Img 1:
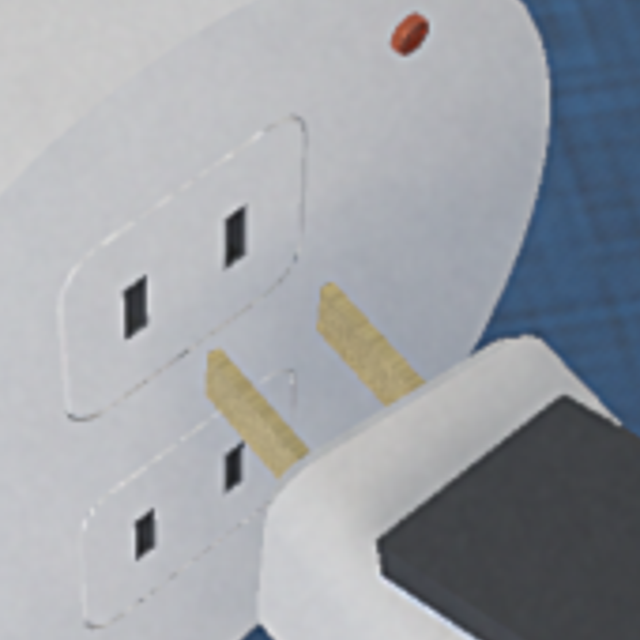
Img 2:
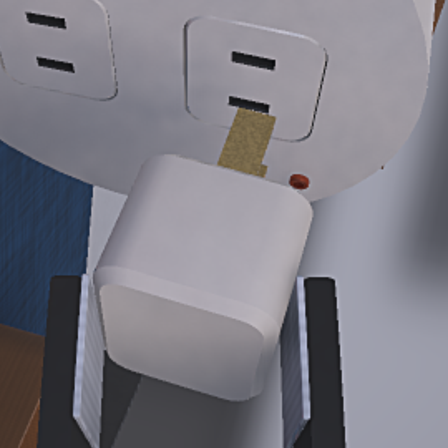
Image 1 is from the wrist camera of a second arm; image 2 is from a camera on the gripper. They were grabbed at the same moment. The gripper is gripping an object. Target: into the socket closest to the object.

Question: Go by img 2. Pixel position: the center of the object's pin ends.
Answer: [253, 139]

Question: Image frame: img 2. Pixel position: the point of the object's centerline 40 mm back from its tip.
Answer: [180, 345]

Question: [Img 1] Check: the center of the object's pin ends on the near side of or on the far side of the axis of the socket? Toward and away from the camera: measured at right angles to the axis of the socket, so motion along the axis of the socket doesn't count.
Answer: near side

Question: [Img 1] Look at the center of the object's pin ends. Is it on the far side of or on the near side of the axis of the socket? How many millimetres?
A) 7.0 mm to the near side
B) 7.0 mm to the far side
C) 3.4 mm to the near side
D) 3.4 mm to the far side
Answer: C

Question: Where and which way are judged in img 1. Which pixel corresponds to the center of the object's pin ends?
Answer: [266, 335]

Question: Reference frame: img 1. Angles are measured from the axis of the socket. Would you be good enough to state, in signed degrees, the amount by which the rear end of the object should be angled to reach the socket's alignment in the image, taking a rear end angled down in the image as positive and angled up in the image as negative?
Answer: -6.9°

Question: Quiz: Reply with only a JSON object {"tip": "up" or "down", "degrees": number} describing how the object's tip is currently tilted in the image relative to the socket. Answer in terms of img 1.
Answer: {"tip": "up", "degrees": 6.9}

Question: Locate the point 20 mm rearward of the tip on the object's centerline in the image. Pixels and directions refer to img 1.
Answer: [401, 488]

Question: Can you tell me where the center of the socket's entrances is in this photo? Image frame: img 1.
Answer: [186, 272]

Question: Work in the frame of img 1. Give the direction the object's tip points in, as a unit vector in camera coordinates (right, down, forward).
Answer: [-0.57, -0.72, 0.40]

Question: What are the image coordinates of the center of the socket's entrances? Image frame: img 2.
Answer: [251, 83]

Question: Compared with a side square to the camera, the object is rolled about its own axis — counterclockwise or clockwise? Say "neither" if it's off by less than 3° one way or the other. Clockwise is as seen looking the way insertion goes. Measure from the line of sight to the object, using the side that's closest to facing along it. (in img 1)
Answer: clockwise

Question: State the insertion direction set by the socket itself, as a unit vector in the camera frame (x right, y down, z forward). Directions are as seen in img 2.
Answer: [0.26, -0.84, 0.47]

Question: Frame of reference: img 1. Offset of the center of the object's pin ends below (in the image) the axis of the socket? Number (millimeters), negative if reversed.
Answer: -0.4

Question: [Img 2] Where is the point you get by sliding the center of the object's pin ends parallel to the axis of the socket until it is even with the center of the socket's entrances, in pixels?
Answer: [268, 83]

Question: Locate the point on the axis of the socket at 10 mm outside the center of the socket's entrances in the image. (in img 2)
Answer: [238, 127]

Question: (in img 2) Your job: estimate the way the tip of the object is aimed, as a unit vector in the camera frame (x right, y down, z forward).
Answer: [0.31, -0.77, 0.56]

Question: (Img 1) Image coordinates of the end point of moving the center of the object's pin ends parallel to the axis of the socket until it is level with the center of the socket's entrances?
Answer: [175, 257]

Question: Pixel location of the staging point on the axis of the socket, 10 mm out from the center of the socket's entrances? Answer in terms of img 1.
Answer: [258, 334]

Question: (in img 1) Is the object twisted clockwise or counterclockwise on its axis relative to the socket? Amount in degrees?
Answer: 0.0°

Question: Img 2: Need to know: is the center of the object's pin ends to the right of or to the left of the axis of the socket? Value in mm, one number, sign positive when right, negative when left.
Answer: 3.0

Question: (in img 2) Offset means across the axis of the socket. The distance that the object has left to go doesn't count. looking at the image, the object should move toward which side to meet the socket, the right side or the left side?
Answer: the left side

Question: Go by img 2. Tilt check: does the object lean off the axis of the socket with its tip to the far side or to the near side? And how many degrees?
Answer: far side, 6.1°

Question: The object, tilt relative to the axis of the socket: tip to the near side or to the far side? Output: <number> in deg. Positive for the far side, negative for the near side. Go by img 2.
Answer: 6.1
